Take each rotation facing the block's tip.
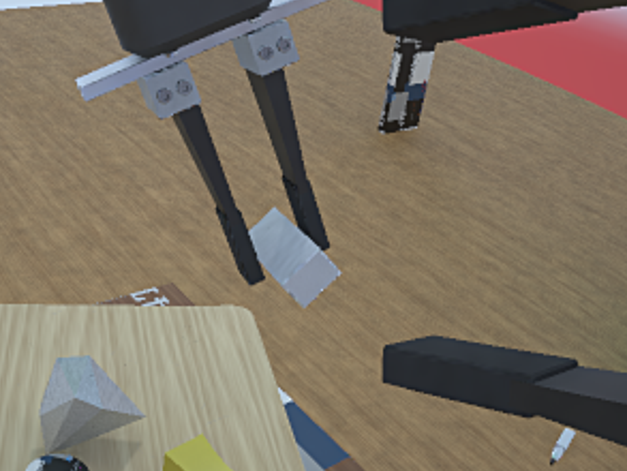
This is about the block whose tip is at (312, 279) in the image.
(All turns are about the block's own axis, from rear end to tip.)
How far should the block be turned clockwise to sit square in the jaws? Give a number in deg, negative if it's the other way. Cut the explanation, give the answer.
+21
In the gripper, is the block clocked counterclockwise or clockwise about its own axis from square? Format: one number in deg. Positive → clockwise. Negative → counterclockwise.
-21
